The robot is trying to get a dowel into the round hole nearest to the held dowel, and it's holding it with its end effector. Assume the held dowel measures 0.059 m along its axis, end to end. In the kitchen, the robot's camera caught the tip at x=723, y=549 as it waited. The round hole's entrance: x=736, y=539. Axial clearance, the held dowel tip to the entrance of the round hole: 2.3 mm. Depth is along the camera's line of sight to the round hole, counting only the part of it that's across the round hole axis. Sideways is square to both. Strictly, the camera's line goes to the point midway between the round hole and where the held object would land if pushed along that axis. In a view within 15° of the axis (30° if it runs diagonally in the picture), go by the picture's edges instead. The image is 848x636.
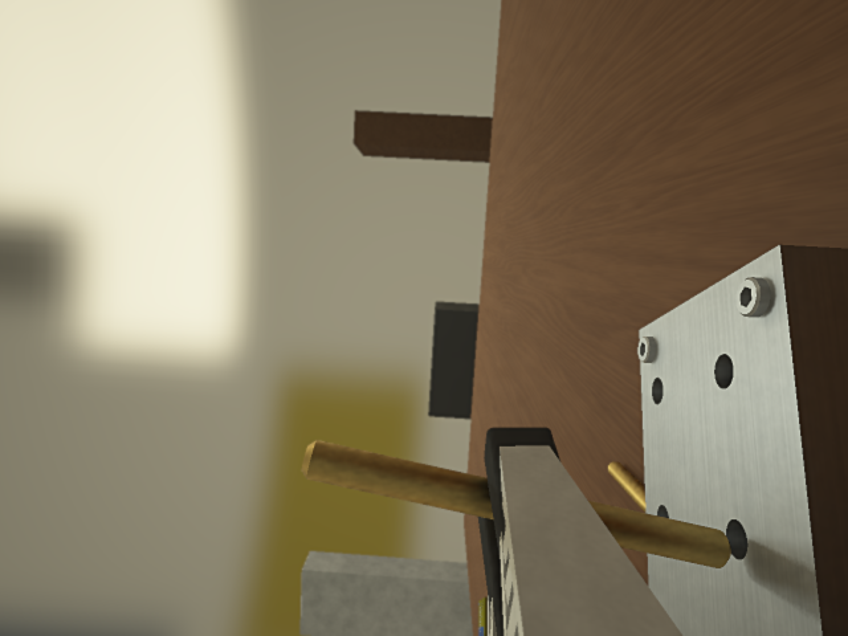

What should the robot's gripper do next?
Swing the dowel's rear end 7° down in the image and 9° away from the camera, pivoting on its tip. Move the dowel 2 mm up in the image and 1 mm away from the camera. Then guide it straight in.

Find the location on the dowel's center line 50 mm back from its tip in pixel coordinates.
x=370, y=472

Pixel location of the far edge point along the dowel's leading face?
x=715, y=549

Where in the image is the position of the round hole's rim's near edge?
x=747, y=539

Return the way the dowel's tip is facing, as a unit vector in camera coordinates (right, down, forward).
[0.97, 0.23, 0.07]

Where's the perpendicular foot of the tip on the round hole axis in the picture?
x=719, y=538

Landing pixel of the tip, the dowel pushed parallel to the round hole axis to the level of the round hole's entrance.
x=740, y=551

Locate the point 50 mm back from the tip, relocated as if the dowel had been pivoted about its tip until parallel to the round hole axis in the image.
x=363, y=523
